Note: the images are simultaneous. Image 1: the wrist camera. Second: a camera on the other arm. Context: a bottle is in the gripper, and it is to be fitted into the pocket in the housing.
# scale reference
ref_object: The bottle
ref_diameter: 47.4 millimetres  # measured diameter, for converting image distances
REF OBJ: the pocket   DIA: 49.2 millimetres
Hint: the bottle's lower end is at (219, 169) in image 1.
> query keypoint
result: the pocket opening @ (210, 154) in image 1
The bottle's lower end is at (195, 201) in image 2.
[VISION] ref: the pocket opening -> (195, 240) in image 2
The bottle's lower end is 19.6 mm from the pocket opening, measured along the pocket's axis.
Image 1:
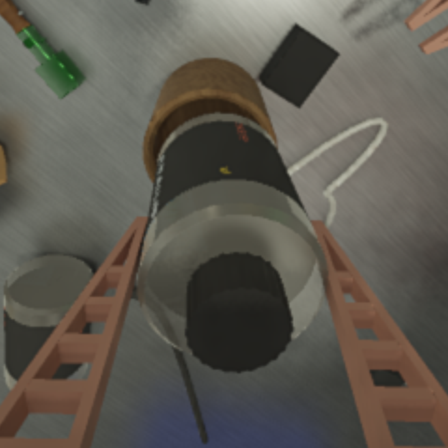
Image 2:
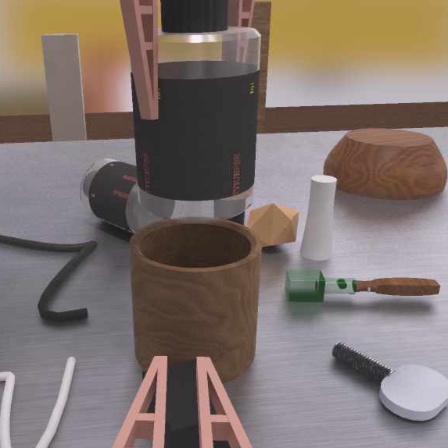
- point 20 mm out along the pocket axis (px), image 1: (210, 176)
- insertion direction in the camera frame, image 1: [-0.03, -0.34, 0.94]
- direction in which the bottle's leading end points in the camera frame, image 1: [-0.07, -0.33, 0.94]
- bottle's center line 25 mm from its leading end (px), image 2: (195, 142)
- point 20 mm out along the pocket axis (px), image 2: (195, 197)
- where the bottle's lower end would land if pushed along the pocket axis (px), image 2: (195, 244)
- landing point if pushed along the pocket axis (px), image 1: (218, 148)

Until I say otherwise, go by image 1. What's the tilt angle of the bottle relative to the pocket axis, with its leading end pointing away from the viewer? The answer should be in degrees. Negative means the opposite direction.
+1

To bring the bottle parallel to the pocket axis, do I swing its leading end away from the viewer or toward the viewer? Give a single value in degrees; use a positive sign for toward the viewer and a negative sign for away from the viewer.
+1

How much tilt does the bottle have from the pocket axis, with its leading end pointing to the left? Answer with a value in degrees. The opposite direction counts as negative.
+2

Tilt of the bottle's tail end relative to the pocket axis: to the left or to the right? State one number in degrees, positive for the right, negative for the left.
+2

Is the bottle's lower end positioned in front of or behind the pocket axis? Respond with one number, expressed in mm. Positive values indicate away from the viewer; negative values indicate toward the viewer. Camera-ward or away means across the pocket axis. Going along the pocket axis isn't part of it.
-2.7

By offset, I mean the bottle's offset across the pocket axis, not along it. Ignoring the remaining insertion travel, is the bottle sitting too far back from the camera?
No.

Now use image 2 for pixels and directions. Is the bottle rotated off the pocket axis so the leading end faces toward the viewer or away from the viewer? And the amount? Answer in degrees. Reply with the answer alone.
2° away
